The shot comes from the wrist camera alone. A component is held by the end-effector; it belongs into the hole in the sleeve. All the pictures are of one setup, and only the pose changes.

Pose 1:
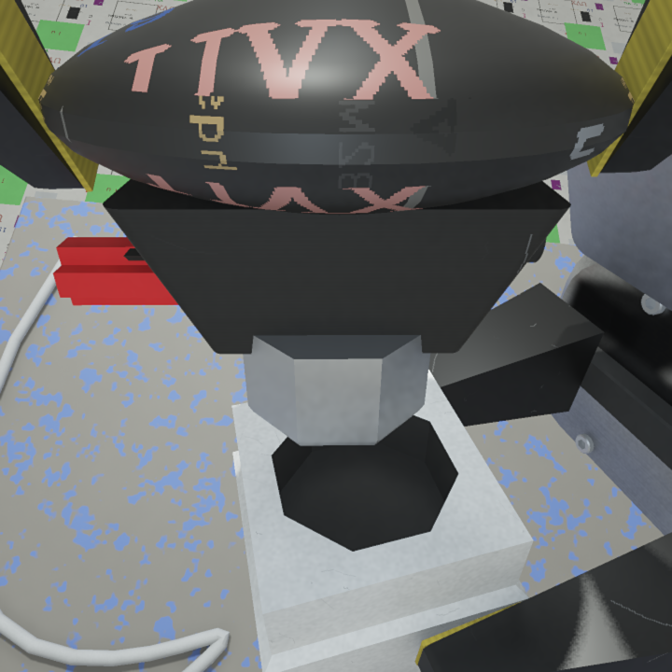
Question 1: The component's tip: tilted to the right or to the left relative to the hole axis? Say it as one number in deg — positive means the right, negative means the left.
-1

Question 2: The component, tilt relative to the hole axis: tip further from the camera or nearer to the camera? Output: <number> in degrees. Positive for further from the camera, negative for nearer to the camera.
-6

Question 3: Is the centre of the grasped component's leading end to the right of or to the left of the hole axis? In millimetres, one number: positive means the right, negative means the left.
-3.9

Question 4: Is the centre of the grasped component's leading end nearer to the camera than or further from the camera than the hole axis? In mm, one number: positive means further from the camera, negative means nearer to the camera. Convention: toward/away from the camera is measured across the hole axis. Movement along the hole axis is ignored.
3.5

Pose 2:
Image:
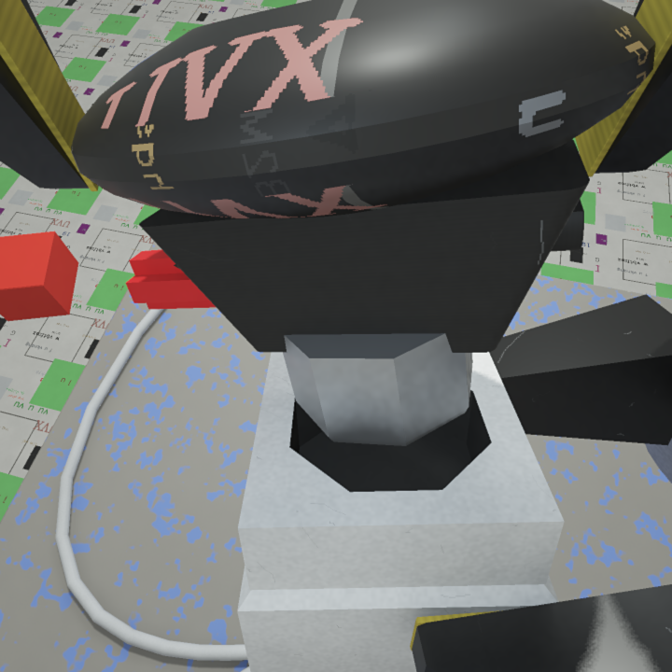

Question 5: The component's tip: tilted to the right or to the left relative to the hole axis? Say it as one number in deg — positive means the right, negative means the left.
9

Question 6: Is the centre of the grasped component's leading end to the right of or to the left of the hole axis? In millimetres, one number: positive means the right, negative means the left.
-0.2

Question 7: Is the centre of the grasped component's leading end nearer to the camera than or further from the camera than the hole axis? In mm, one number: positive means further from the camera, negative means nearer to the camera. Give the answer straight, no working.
3.3
